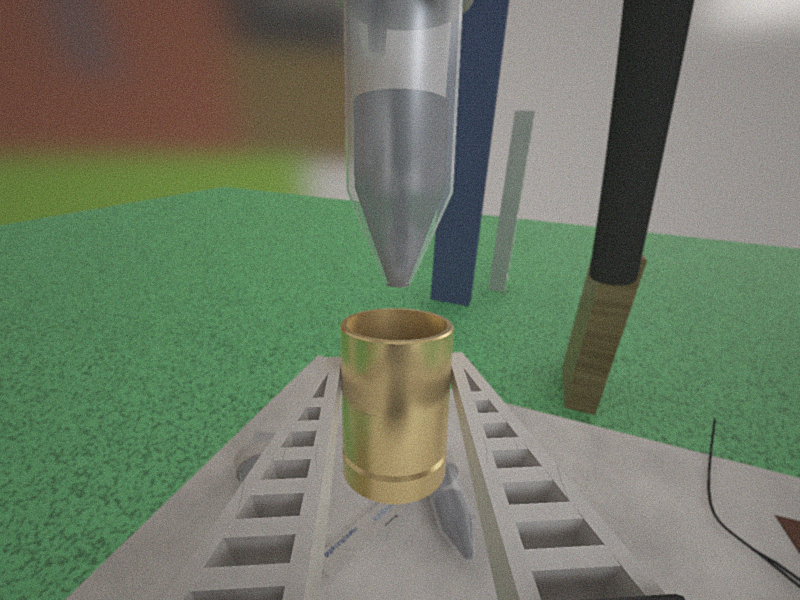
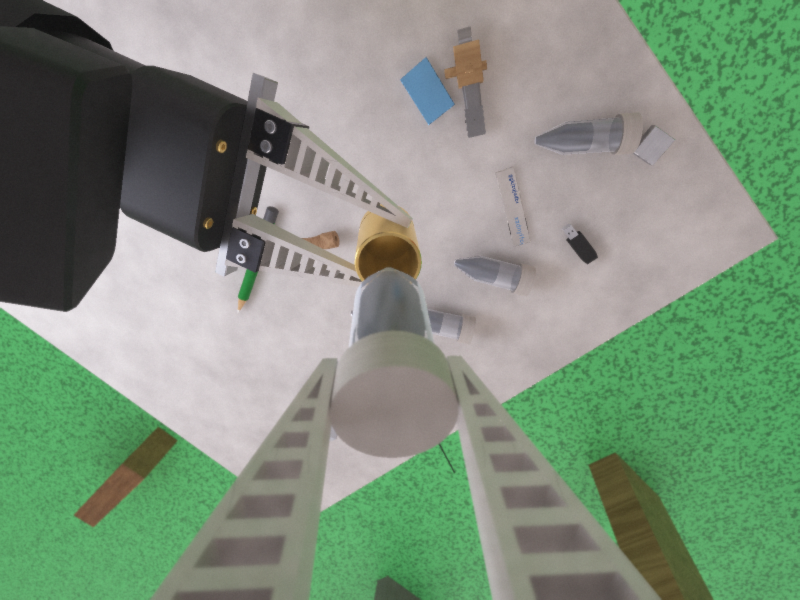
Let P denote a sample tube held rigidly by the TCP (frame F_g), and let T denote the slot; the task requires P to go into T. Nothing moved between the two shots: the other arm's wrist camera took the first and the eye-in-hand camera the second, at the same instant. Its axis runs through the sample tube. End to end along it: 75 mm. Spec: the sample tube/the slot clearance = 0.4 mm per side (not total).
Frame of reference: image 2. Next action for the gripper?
It's lined up and straight, so guide it straight in.
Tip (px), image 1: (397, 284)
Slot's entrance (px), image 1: (397, 322)
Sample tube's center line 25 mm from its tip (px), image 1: (399, 179)
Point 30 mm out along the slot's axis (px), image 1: (399, 201)
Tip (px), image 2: (388, 274)
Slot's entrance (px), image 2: (388, 263)
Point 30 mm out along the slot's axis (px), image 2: (389, 298)
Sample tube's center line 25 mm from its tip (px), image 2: (390, 305)
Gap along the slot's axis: 9.9 mm
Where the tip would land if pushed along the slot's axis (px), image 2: (388, 263)
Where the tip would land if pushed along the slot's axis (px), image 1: (397, 322)
